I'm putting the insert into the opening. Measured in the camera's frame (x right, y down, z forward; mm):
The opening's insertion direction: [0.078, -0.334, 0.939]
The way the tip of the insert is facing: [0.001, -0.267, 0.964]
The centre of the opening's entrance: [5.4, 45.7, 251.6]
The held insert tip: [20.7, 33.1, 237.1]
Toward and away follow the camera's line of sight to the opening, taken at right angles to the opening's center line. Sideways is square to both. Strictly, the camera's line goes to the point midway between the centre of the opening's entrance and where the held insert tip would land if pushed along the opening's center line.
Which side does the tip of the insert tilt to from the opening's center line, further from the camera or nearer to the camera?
further

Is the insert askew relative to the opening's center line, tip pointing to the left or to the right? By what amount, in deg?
left, 4°

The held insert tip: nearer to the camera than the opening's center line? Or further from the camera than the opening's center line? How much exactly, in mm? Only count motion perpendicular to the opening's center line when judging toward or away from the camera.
nearer, 17.2 mm

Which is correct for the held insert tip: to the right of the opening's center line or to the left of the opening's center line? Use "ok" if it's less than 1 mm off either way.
right
